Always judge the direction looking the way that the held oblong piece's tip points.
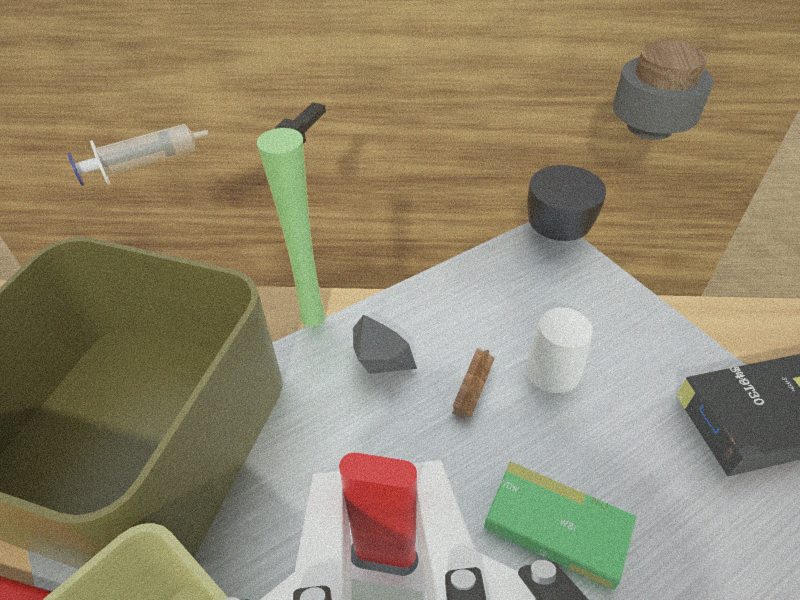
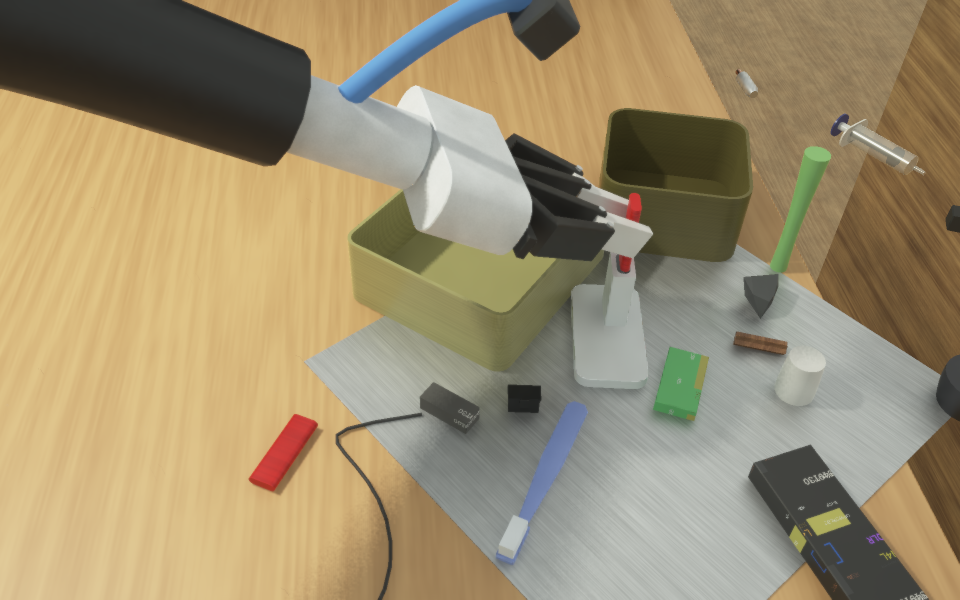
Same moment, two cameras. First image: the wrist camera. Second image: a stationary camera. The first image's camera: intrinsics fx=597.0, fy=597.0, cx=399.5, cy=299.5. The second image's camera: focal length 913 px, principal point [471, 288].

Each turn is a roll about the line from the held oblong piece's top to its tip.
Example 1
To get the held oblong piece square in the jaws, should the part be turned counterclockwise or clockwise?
counterclockwise
